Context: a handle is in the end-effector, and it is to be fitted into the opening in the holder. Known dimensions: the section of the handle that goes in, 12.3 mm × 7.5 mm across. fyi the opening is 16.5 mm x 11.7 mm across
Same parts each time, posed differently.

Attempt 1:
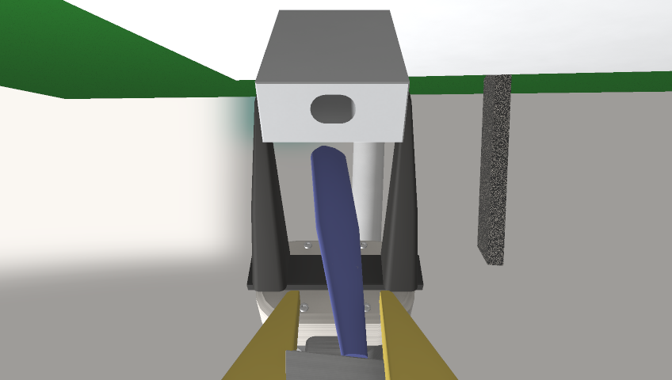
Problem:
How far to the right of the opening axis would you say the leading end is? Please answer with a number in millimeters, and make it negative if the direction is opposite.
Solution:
-1.5
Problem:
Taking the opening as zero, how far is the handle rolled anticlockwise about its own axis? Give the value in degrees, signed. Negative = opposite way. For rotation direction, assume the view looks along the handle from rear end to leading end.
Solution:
-19
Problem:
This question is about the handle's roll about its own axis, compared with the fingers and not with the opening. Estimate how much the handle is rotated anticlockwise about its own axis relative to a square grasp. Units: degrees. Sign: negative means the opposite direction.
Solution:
-19
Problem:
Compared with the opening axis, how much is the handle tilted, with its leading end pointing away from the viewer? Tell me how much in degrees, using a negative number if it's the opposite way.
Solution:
1
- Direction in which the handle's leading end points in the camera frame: [-0.09, -0.62, 0.78]
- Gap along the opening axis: 15.1 mm

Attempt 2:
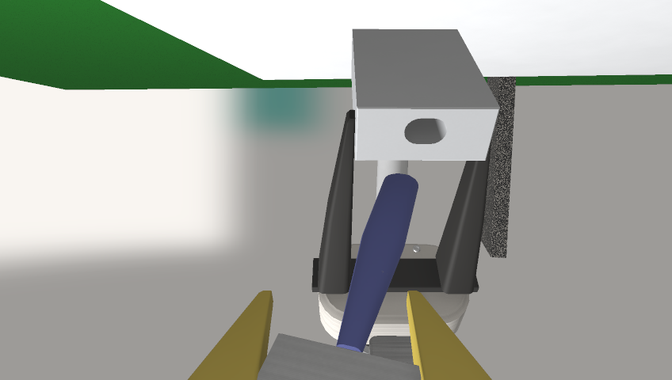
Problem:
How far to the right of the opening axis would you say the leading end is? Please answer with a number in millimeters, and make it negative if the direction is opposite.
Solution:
-12.0
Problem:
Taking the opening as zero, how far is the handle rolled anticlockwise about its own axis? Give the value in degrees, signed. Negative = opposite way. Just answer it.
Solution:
0
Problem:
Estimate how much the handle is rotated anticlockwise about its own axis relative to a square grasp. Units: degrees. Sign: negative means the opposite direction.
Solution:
-1
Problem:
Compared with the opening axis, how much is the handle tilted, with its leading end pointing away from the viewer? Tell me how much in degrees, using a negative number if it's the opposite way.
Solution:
15
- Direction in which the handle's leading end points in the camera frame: [0.26, -0.47, 0.84]
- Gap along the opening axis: 23.9 mm

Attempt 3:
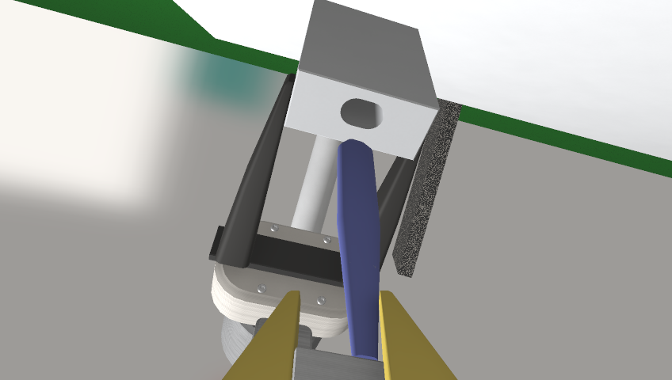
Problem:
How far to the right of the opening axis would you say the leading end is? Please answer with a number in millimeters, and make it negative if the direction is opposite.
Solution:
-2.6
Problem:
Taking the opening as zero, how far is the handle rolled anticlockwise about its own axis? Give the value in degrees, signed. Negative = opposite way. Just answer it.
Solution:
-3
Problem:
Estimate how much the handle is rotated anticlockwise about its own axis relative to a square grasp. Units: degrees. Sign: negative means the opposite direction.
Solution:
-19
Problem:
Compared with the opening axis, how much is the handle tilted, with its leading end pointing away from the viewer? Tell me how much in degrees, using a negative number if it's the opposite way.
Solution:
0
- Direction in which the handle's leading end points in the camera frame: [0.00, -0.65, 0.76]
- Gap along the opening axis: 18.6 mm

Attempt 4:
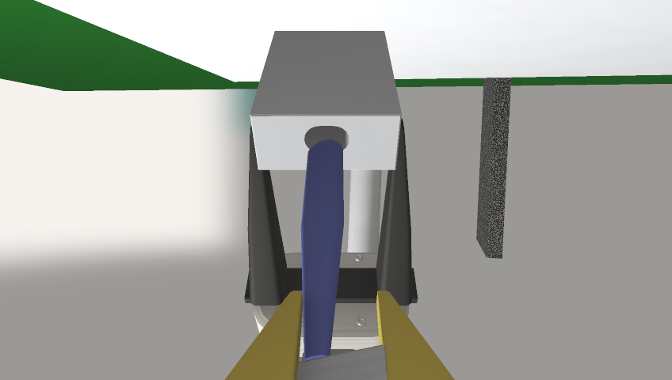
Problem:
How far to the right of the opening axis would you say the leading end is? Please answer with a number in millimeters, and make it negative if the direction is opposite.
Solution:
-0.3
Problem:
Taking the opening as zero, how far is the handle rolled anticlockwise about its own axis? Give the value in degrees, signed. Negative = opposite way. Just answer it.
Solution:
22
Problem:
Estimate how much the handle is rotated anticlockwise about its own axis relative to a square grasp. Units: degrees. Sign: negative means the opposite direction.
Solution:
22
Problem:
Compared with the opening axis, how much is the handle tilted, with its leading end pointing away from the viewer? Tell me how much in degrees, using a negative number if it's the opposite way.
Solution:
0
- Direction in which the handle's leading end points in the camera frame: [0.00, -0.65, 0.76]
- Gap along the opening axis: 10.2 mm
